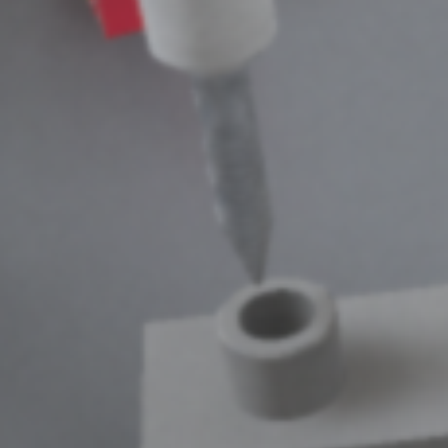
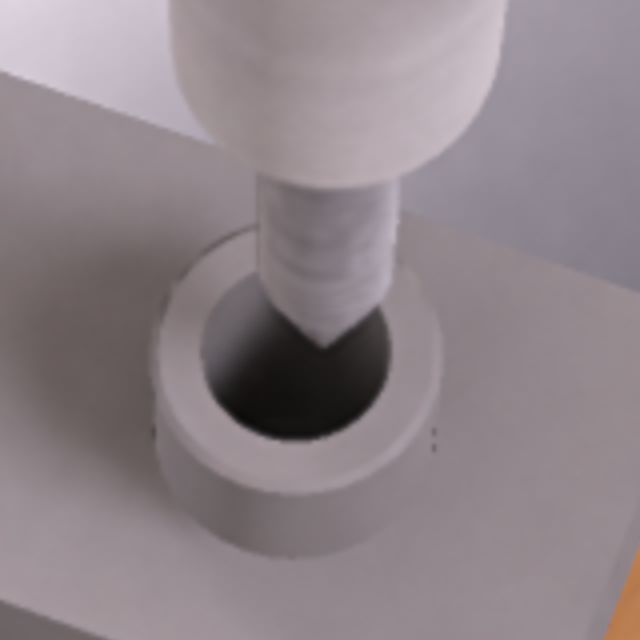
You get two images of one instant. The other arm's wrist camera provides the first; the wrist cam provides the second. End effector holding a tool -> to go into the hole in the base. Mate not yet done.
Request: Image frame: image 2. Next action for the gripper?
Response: Move the tool 0.0012 m left. Then push it straight in.

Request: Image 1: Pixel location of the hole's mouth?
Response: [276, 314]

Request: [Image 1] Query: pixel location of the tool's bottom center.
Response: [258, 284]

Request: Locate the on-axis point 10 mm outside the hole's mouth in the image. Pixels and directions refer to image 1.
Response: [263, 239]

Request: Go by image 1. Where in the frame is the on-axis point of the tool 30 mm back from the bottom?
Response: [212, 31]

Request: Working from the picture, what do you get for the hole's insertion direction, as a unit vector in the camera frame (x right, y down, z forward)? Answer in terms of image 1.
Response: [0.10, 0.73, 0.68]

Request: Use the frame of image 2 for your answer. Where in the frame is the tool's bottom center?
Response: [323, 337]

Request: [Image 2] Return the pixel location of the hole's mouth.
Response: [296, 351]

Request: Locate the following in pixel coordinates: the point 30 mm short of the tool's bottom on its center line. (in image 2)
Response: [335, 30]

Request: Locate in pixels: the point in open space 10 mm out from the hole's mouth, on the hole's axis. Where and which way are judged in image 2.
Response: [297, 264]

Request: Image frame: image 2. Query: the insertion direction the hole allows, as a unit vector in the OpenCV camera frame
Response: [0.06, 0.23, 0.97]

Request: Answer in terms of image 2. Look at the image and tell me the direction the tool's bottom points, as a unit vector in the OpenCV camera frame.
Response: [0.06, 0.23, 0.97]

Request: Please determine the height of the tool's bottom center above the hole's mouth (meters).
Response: 0.0039 m

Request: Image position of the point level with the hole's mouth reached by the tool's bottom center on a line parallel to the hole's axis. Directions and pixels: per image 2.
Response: [321, 370]

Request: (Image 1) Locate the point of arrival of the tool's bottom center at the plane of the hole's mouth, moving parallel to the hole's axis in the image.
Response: [263, 313]
